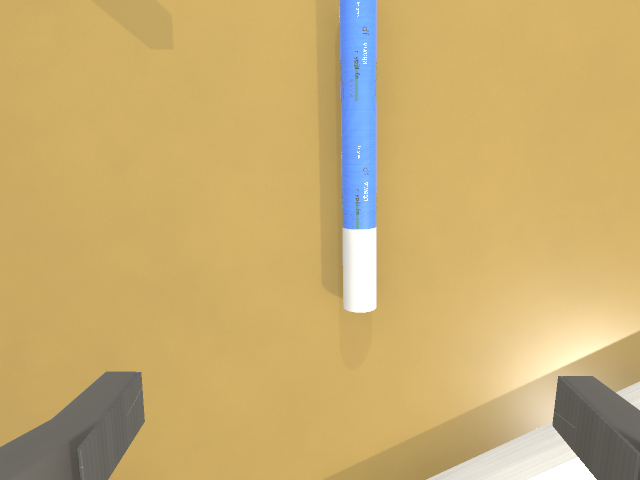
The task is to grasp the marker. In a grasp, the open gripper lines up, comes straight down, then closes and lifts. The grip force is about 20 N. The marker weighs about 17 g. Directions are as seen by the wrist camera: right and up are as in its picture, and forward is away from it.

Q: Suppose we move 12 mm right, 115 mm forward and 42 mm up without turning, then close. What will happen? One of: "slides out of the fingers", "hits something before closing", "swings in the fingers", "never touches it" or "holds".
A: holds

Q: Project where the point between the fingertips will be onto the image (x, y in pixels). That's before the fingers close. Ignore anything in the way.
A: [360, 230]

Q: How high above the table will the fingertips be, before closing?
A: 8 mm

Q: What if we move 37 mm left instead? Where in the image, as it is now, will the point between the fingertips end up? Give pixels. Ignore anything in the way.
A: [192, 398]

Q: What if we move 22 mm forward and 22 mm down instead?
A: [344, 451]
